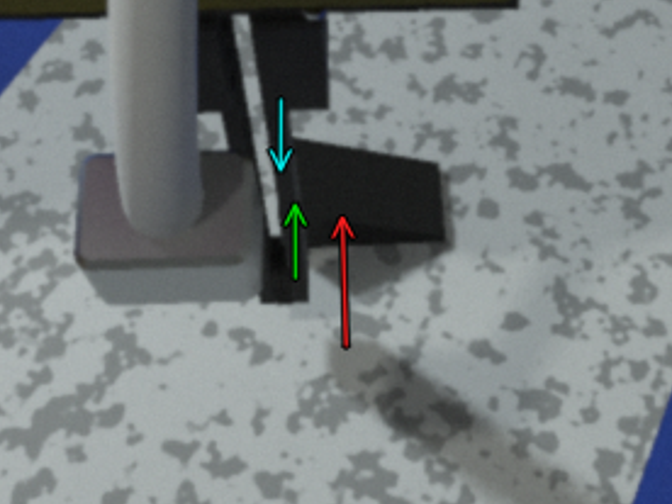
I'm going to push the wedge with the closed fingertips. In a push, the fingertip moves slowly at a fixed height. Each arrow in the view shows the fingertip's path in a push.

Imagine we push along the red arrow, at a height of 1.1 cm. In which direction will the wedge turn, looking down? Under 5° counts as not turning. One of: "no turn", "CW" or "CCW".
no turn

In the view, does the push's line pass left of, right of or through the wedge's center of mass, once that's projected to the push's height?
Through it

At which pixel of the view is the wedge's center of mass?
(342, 195)

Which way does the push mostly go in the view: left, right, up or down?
up

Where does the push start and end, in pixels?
From (346, 345) to (342, 217)
